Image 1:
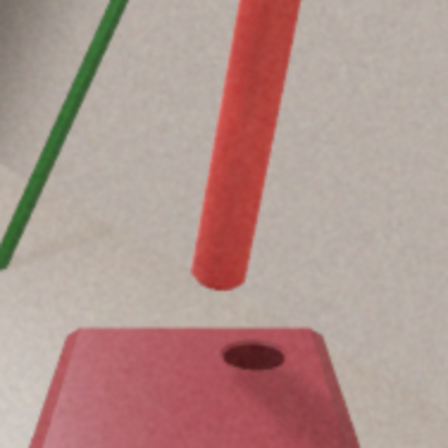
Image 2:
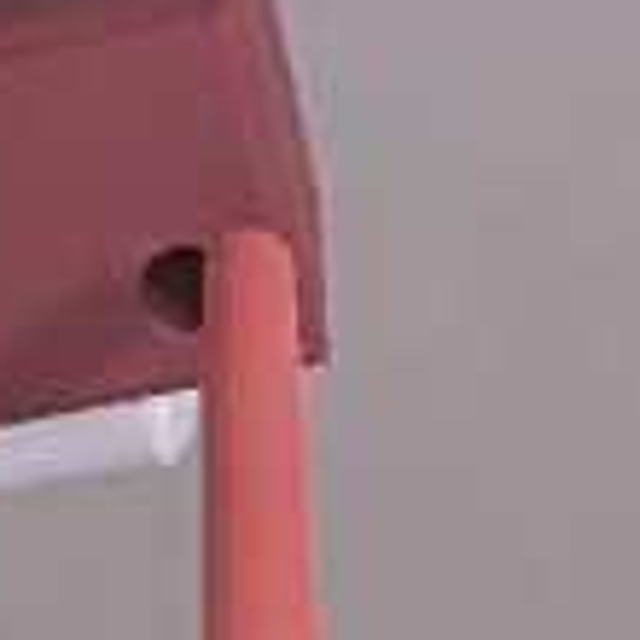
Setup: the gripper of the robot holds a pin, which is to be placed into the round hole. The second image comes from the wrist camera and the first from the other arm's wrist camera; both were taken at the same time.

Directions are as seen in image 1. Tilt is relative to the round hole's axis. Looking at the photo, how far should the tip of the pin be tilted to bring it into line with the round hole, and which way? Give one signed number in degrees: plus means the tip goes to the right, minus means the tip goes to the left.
9.6°
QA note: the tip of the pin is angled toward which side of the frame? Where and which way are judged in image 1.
Left
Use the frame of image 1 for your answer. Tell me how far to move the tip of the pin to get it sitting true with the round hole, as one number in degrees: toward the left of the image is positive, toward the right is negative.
-9.6°
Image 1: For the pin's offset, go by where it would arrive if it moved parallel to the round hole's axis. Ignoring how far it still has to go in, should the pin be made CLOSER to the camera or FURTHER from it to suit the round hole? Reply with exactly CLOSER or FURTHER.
CLOSER
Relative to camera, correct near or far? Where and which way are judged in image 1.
Near
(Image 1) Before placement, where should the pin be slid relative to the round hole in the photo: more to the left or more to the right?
It should be slid more to the right.
